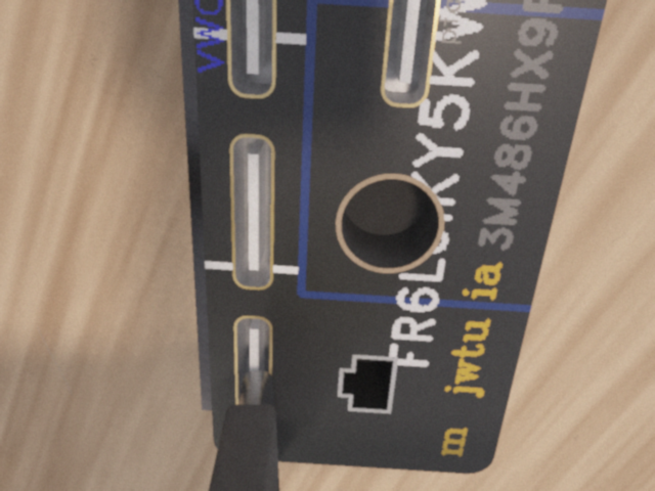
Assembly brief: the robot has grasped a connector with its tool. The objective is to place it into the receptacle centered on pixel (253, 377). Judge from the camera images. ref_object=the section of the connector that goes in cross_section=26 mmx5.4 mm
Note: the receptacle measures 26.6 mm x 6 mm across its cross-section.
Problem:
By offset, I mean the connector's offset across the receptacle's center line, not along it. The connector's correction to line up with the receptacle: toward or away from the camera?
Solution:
Toward

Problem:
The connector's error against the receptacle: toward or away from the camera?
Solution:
Away

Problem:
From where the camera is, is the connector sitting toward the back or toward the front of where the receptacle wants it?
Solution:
back

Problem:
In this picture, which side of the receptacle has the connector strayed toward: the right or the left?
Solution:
It has strayed toward the right.

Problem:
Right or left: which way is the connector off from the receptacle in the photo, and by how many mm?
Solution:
Right, 3.3 mm

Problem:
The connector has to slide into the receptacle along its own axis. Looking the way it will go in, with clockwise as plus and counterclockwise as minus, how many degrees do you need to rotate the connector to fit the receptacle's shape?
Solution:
+3°

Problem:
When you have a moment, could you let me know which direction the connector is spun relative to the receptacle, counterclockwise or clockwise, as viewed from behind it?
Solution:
Counterclockwise

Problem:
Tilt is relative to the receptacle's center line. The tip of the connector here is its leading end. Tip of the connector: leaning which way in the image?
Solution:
Left
